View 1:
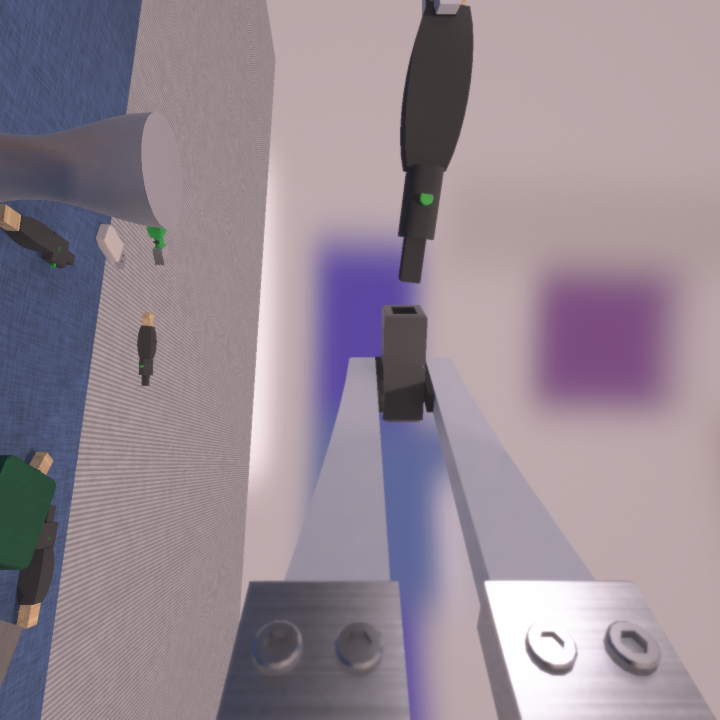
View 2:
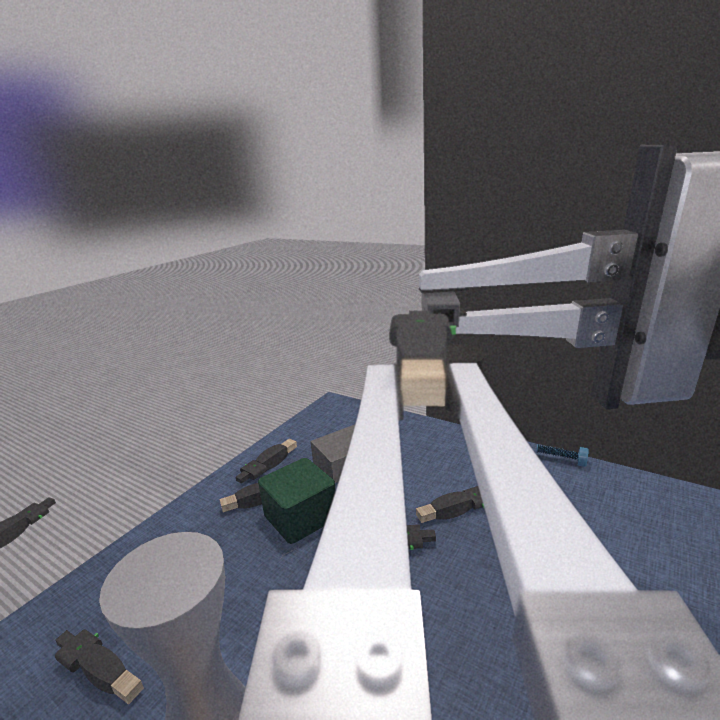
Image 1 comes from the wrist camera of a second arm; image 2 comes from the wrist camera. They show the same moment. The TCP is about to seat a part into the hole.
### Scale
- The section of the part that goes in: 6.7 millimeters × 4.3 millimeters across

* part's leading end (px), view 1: (408,281)
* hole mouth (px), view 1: (403,310)
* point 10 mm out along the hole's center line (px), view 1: (405,262)
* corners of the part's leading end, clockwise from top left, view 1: (398,278), (416,280), (420,283), (400,281)
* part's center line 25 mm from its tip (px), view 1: (424,164)
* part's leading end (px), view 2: (419,316)
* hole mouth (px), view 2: (443,316)
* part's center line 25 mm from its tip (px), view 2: (420,337)
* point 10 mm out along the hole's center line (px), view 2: (447,326)
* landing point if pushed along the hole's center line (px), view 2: (418,311)
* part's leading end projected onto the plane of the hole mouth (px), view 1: (408,301)
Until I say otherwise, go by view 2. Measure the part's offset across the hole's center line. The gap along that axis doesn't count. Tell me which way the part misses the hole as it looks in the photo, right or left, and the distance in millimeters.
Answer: Left, 8 millimeters
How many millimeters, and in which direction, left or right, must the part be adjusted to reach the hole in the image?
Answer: 8 mm, right
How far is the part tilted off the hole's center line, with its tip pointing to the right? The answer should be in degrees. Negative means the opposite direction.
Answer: 2
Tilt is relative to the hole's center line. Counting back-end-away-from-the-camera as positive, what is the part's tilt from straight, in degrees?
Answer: -7 degrees
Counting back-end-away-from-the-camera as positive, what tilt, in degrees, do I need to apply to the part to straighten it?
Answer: 7 degrees
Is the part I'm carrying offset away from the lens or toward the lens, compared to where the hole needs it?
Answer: It's offset toward the lens.
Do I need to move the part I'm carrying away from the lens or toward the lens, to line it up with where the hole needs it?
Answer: I need to move it away from the lens.
